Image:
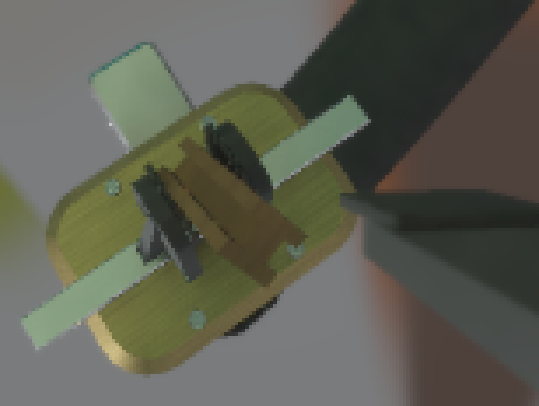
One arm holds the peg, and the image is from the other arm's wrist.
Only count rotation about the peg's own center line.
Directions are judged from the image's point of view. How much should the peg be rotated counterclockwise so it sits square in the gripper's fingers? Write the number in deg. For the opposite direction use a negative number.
-19
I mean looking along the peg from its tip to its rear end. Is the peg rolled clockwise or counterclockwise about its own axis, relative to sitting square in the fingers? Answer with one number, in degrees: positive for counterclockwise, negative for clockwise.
19
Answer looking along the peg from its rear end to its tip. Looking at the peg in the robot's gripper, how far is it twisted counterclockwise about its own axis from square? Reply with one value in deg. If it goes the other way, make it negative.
-19
